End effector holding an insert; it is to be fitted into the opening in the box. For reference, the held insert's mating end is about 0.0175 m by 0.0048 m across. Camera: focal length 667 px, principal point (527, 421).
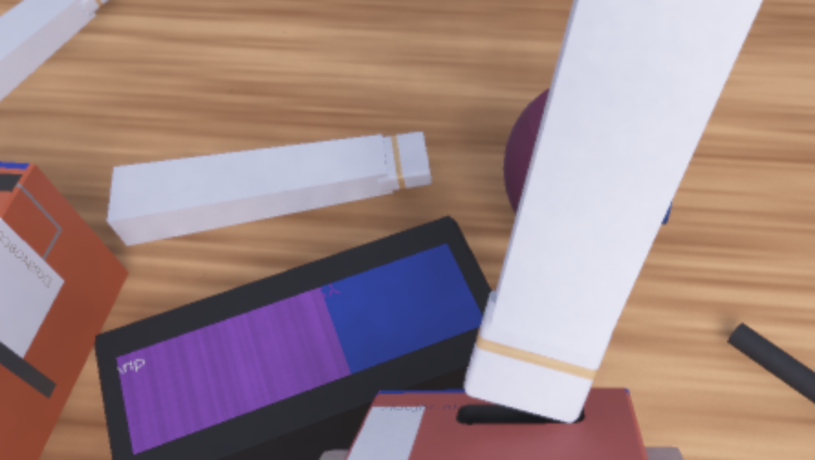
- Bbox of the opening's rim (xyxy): [454, 402, 585, 424]
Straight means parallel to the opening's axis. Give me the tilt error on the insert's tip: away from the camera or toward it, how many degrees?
Away from the camera, 3°
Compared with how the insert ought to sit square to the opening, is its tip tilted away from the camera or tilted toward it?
Away from the camera
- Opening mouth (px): (520, 413)
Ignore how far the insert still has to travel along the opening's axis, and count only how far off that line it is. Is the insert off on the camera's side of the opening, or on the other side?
the camera's side
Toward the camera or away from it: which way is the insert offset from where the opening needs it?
Toward
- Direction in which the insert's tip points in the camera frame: [-0.30, 0.82, 0.48]
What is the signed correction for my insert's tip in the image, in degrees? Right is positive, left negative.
19°
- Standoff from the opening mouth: 2.9 mm
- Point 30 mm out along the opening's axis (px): (514, 211)
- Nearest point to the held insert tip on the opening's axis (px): (520, 396)
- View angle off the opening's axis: 63 degrees
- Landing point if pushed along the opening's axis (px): (520, 418)
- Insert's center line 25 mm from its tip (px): (576, 241)
